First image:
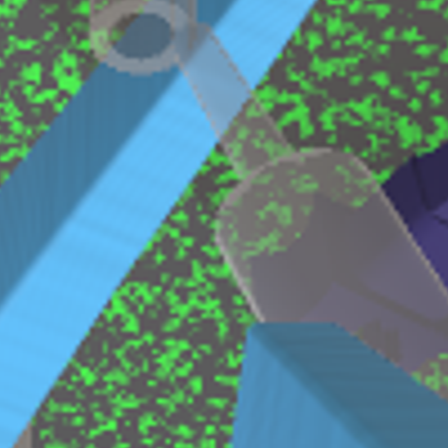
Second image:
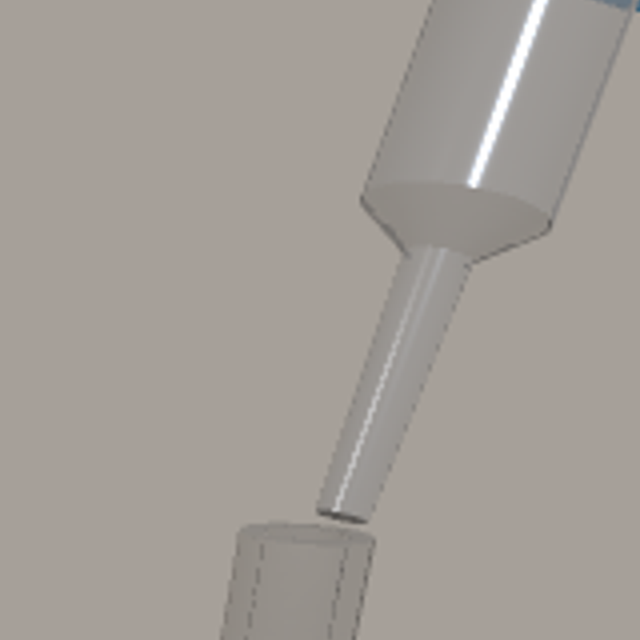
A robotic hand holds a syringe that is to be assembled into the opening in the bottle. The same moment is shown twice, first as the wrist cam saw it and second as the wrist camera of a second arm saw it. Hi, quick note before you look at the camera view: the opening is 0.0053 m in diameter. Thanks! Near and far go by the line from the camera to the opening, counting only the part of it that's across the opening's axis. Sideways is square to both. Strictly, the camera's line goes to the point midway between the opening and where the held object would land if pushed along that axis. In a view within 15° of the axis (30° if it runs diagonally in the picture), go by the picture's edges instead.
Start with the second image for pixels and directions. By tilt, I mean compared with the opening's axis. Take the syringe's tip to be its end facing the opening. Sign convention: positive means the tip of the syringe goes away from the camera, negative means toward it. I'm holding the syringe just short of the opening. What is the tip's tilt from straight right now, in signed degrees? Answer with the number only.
-18
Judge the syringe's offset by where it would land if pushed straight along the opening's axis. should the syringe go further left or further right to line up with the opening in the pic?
further left
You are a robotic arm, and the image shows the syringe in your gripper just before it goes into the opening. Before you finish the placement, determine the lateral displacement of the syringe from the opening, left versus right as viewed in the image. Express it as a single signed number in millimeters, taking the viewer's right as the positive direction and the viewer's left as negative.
+2.0 mm
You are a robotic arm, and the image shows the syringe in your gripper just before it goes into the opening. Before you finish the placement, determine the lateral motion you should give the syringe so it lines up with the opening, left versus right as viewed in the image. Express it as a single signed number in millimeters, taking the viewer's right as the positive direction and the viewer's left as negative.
-2.0 mm
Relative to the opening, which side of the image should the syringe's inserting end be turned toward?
Right
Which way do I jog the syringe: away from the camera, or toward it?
toward
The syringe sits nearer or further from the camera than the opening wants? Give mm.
Further, 3.5 mm.
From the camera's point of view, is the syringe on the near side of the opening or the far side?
The far side.
